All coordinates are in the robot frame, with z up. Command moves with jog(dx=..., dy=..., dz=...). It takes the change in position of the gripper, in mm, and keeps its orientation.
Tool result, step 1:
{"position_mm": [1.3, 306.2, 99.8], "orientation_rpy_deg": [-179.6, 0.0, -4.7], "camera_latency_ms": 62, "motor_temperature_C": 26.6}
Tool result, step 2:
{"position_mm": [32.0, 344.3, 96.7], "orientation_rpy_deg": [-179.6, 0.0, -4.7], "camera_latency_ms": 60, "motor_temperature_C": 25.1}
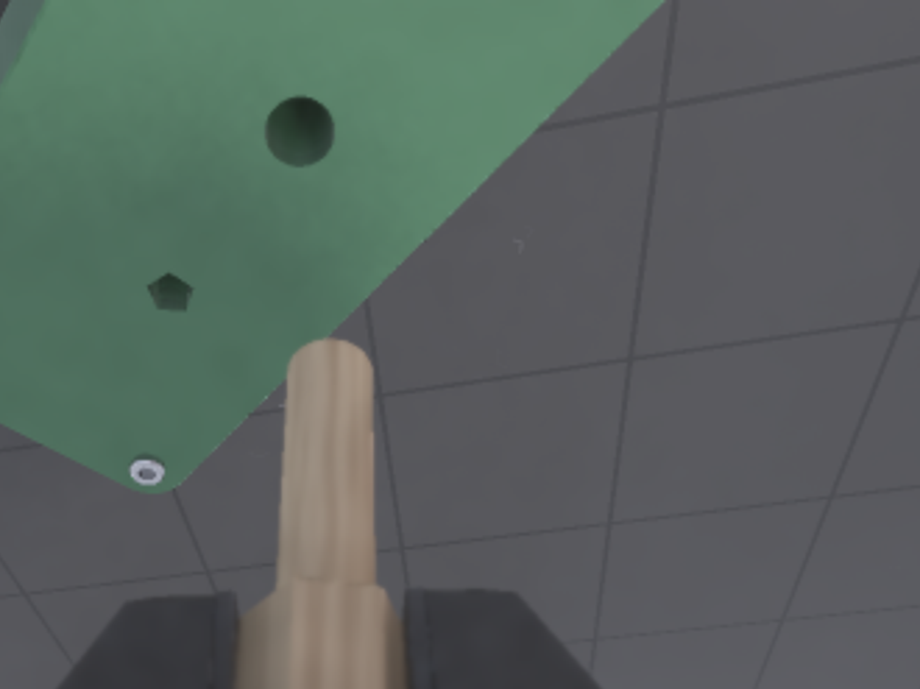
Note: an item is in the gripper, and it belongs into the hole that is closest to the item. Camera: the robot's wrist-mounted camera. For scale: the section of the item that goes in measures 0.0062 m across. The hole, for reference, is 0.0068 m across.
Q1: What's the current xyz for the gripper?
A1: [32.0, 344.3, 96.7]

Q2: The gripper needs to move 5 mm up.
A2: jog(dx=0.0, dy=0.0, dz=5.0)

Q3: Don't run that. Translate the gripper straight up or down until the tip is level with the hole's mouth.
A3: jog(dx=0.0, dy=0.0, dz=-35.8)
